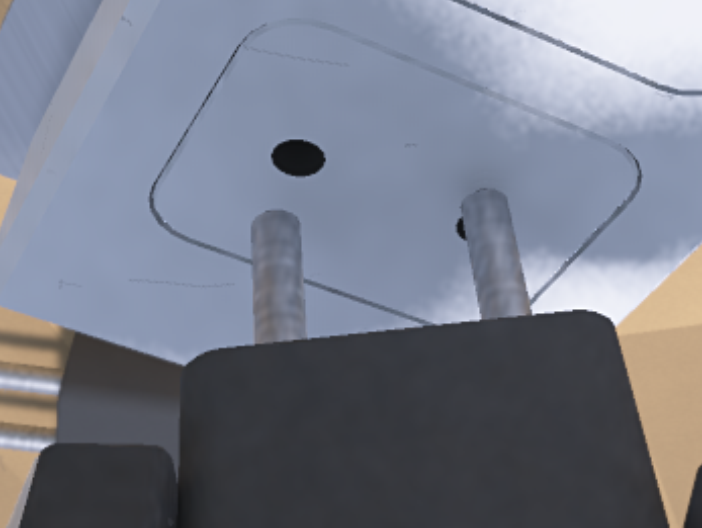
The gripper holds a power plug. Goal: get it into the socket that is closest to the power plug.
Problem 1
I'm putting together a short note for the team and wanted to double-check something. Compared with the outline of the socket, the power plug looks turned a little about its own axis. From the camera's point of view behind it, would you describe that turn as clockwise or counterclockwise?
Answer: Counterclockwise
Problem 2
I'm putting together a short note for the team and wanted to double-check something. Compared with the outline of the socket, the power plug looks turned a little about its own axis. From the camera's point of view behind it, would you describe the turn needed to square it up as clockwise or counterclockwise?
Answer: Clockwise
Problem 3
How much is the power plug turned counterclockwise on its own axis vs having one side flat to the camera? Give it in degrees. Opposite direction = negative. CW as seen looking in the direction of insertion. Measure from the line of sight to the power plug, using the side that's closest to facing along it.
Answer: -3
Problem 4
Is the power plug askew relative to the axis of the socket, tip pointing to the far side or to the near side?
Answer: near side
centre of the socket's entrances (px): [392, 193]
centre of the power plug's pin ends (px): [380, 210]
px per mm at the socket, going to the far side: 7.4
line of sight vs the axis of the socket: 49°
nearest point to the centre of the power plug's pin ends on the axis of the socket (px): [391, 208]
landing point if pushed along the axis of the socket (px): [381, 195]
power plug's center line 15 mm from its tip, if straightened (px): [371, 353]
